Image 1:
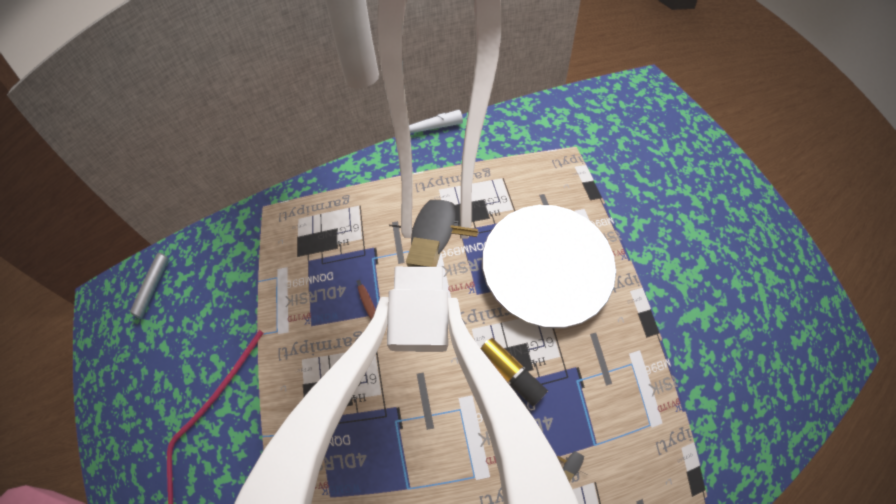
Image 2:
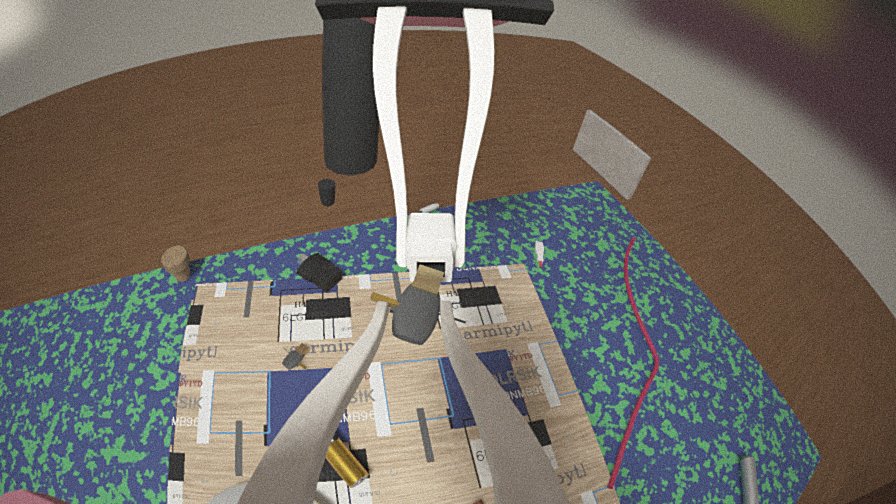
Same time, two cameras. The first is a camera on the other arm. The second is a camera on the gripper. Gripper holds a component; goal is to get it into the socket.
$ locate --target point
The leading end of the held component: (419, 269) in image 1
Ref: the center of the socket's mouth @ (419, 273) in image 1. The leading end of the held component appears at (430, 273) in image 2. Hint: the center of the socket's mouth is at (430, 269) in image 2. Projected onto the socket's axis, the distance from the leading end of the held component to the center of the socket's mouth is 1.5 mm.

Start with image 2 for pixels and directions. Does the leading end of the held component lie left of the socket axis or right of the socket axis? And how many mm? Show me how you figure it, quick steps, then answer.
Tip at (430, 273), socket at (430, 269)
Gap along the axis ≈ 1.5 mm
Pushed straight in, it lands at (430, 270)
Its miss has a component of 0.6 px left
Scale that way ≈ 2.9 px/mm
Offset = 0.6 / 2.9 = 0.2 mm
Answer: Left, 0.2 mm
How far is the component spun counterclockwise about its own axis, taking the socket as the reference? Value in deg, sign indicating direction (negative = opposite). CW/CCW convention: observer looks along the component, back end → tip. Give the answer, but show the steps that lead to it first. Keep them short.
Across its tip, its midline runs from (418, 269) to (441, 277)
Matched to the socket, that would run from (418, 270) to (442, 275)
So it's rolled about 11° clockwise
Answer: -11
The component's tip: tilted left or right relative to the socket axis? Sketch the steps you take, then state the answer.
Tip at (430, 273)
20 mm back along its center line: (414, 320)
If it were straight, that would be at (430, 317)
The difference has a component of 16.8 px left
At about 3.25 px/mm, that's 16.8 / 3.25 = 5.2 mm
Its back end leans asin(5.2 / 20) = 15° that way, so its tip points right
Answer: Right
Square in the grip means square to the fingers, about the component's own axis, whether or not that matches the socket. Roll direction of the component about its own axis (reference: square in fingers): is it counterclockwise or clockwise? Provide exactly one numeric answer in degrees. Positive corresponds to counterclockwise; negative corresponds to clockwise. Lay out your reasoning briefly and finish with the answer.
Across its tip, its midline runs from (418, 269) to (441, 277)
Square in the fingers, that would run from (418, 270) to (442, 275)
So it's rolled about 10° clockwise
Answer: -10
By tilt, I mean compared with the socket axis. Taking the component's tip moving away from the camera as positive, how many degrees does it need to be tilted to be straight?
7°
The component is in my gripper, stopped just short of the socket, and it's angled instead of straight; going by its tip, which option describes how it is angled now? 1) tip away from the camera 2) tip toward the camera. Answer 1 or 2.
2
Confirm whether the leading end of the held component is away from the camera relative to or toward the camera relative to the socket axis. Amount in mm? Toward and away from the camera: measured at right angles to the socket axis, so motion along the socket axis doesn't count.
Away, 0.3 mm
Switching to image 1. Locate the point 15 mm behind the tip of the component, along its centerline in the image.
(432, 230)
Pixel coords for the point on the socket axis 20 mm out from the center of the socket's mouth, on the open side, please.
(420, 217)
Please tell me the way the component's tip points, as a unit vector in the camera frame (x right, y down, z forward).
[-0.25, 0.84, -0.48]
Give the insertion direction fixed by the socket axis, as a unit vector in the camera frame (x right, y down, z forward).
[0.00, 0.93, -0.37]
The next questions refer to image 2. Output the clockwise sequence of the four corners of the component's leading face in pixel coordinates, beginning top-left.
(420, 264), (443, 272), (440, 281), (417, 274)
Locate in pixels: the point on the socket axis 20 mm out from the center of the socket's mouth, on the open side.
(431, 312)
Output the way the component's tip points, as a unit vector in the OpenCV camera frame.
[0.23, -0.70, 0.68]
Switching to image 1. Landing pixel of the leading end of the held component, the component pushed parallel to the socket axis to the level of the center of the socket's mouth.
(419, 273)
